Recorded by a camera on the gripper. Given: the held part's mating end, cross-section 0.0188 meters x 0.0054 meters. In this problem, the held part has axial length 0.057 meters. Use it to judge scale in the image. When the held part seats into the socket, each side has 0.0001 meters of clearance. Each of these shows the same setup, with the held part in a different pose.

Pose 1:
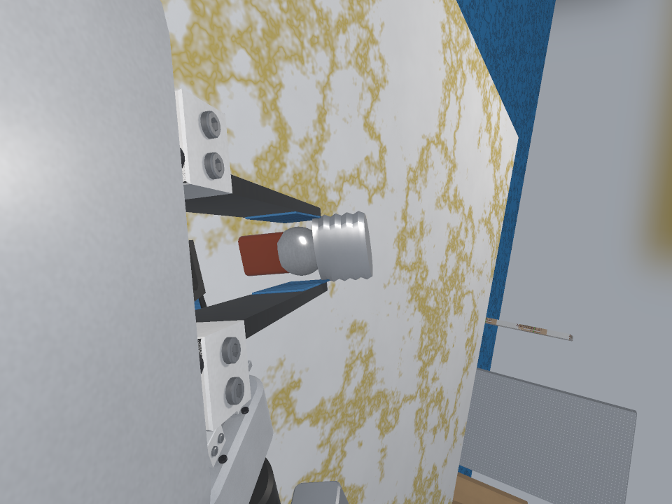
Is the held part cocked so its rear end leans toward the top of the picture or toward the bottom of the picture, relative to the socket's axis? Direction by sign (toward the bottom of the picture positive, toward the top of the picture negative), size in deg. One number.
0

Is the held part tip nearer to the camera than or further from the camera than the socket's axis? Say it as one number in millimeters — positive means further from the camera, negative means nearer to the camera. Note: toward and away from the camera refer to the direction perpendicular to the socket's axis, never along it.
-1.5

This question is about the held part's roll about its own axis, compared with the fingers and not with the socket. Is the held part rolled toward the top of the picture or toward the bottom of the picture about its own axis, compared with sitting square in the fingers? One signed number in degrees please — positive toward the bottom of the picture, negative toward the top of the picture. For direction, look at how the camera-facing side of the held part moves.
15
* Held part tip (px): [243, 256]
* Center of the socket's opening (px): [192, 271]
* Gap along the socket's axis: 27.3 mm

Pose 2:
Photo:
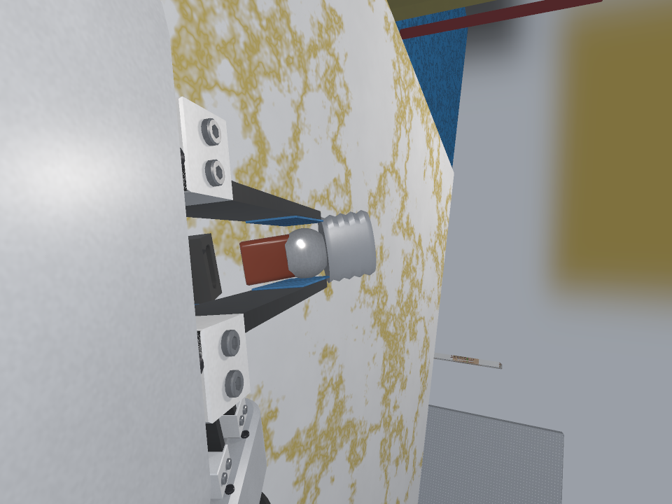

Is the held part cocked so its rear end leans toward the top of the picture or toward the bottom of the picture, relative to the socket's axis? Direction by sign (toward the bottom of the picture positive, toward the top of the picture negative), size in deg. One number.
-3

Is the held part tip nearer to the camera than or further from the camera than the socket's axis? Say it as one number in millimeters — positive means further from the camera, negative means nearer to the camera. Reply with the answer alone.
-2.1

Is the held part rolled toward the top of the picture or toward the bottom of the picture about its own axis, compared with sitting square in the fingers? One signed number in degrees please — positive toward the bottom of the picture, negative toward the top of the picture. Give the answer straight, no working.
6
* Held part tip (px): [242, 264]
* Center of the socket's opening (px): [211, 266]
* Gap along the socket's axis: 14.1 mm

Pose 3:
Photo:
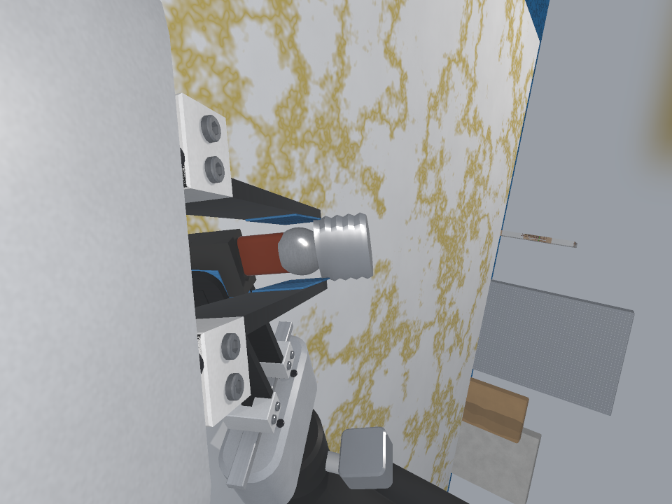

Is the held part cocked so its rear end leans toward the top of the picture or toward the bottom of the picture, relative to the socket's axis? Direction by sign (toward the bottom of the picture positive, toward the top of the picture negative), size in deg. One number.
0

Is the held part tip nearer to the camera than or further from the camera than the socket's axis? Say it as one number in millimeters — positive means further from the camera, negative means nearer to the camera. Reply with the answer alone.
-0.7

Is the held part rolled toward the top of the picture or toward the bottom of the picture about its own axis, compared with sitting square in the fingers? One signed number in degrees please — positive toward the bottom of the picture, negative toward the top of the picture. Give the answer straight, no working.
21
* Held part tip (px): [242, 256]
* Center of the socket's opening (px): [243, 262]
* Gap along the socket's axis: 0.5 mm

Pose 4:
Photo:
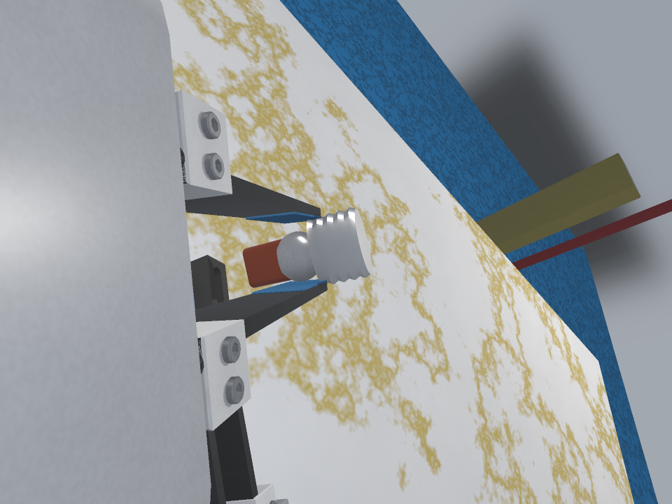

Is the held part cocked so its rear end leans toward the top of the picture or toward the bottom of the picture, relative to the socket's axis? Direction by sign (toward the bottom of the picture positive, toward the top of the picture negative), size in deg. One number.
7

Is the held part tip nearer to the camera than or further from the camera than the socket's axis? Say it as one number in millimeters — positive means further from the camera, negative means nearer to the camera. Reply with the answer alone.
7.0

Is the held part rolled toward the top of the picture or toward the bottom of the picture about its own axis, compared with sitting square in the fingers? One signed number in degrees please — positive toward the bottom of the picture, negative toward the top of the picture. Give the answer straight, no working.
2
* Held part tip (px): [249, 268]
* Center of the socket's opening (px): [219, 286]
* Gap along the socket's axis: 13.4 mm

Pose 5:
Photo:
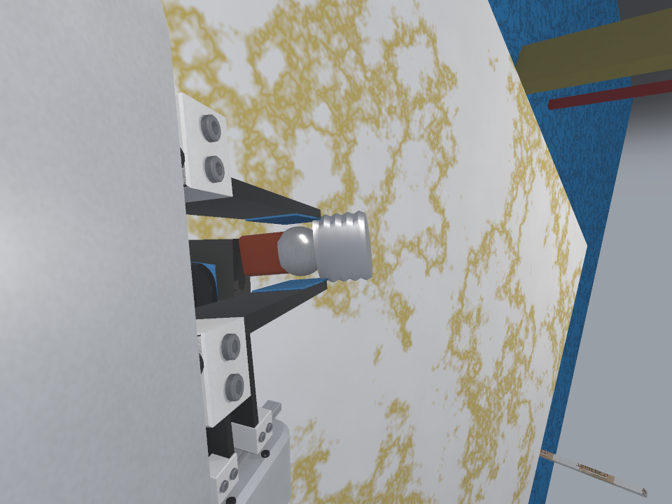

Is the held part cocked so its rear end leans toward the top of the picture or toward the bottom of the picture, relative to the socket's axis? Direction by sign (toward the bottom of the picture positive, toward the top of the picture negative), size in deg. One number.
-4

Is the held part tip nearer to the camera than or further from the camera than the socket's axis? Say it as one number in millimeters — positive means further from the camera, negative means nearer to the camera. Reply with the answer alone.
0.0

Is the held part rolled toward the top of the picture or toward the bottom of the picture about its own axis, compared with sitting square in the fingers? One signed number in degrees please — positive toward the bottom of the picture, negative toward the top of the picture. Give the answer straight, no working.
9
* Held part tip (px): [243, 256]
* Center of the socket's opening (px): [242, 268]
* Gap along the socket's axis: 0.8 mm

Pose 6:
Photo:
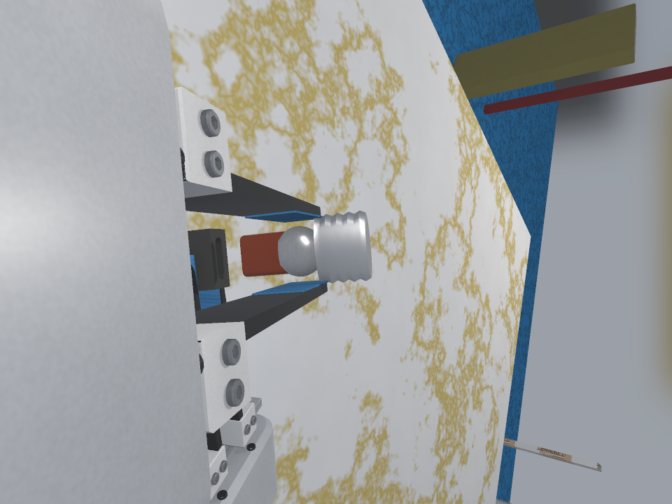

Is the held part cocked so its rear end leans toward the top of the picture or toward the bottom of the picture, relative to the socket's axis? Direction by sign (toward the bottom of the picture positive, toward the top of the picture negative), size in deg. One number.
0

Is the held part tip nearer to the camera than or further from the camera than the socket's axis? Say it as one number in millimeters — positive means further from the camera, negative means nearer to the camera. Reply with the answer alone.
0.0

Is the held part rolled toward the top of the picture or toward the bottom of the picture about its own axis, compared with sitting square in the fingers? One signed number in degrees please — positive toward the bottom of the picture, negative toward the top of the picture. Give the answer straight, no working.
0
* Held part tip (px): [243, 256]
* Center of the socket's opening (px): [220, 258]
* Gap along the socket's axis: 11.6 mm

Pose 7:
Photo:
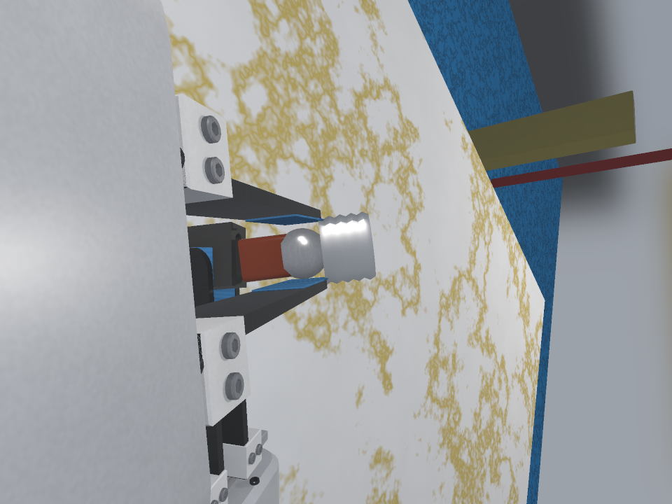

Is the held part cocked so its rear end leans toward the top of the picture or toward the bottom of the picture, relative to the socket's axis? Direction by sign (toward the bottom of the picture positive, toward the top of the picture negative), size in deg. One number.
-2

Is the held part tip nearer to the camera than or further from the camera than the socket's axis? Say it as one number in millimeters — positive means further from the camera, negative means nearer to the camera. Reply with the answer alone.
-0.5

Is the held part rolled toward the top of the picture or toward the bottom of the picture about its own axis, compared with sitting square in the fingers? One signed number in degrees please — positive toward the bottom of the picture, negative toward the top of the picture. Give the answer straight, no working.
0
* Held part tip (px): [241, 261]
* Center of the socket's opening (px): [239, 255]
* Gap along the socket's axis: 1.0 mm

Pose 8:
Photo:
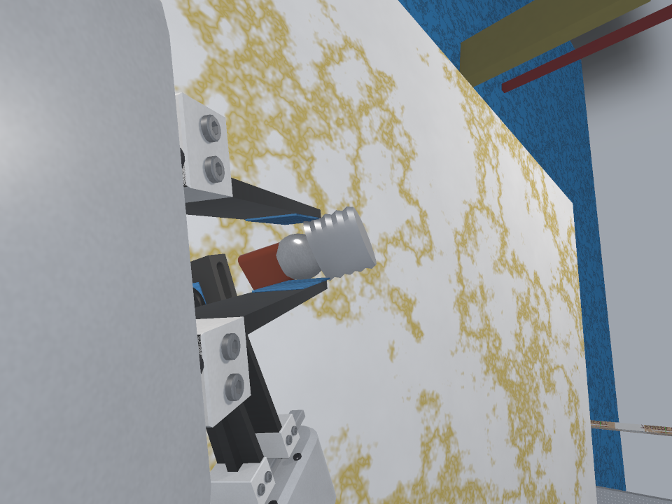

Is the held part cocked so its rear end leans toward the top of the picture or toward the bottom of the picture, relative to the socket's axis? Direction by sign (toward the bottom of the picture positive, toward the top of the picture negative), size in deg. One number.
1

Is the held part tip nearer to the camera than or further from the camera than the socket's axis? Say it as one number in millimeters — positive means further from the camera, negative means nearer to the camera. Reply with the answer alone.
-8.8

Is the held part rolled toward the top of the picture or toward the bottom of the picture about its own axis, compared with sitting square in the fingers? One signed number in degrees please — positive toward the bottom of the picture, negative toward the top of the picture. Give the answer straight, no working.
27
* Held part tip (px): [247, 273]
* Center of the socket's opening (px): [224, 280]
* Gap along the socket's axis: 18.9 mm
